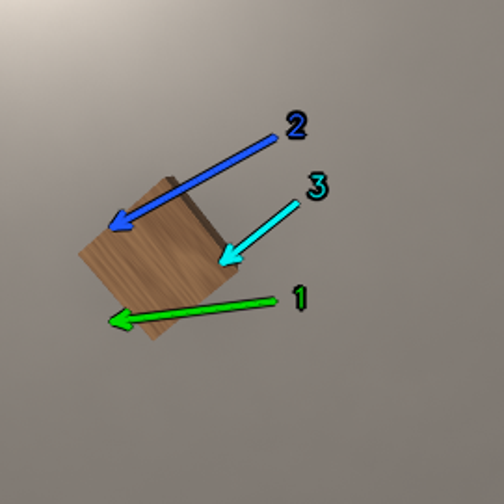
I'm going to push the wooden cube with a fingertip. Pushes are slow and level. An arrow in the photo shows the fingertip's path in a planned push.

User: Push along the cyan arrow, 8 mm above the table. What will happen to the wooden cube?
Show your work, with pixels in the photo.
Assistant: The push goes from (296, 203) to (223, 262).
In the photo, it goes mostly left.
The center of mass is at (163, 255). Projected to the push's height, it's at (166, 252).
The push's line passes below the center of mass.
Pushing left, below the center of mass, turns it clockwise.
Answer: It slides, and turns clockwise by about 25° (seen from above).
